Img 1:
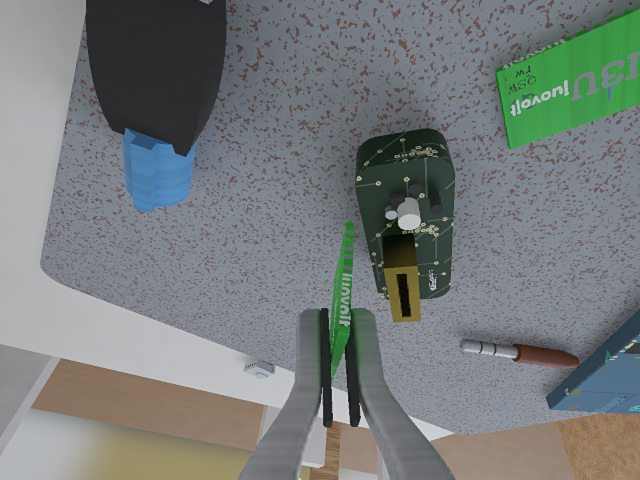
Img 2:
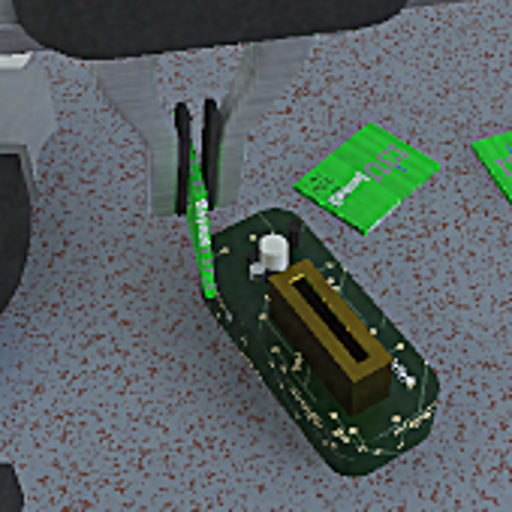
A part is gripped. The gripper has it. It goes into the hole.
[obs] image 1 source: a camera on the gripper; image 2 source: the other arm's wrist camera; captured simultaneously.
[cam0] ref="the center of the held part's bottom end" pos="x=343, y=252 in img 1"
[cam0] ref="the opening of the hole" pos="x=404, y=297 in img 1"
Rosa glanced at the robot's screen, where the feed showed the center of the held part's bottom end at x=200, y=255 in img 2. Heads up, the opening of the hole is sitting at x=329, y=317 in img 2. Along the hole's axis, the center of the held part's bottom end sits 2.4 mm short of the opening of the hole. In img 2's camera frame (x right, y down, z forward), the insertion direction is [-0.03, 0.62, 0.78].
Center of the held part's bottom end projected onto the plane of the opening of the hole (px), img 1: x=344, y=246
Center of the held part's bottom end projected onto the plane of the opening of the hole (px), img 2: x=200, y=262
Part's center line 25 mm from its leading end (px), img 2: x=191, y=174

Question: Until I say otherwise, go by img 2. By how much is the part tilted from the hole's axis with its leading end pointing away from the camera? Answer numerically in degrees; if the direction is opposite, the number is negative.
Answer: -1

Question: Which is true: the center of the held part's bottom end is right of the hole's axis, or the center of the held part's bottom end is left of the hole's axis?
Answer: Left

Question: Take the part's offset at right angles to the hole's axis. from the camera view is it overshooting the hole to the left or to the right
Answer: to the left

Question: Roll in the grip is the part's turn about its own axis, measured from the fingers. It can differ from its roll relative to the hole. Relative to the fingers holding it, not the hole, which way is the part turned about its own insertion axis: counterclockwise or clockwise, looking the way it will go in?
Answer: Clockwise
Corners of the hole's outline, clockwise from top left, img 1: x=396, y=274, x=406, y=274, x=410, y=316, x=402, y=317

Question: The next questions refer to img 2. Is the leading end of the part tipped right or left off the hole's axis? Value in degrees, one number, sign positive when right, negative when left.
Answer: 1
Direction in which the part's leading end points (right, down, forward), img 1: [0.09, -0.74, 0.67]
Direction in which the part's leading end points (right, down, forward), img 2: [-0.02, 0.63, 0.78]

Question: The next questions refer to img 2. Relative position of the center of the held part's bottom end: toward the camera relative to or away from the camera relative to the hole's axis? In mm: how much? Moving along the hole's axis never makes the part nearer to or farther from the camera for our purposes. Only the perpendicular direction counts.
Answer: Away, 16 mm
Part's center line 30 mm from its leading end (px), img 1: x=336, y=351
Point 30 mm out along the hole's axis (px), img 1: x=411, y=388

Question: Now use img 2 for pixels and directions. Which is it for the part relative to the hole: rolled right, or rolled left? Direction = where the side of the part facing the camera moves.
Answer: Left

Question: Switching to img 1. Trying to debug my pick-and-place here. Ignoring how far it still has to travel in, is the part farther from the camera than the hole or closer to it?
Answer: Closer

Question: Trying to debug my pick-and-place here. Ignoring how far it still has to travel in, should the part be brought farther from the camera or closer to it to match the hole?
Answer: Farther
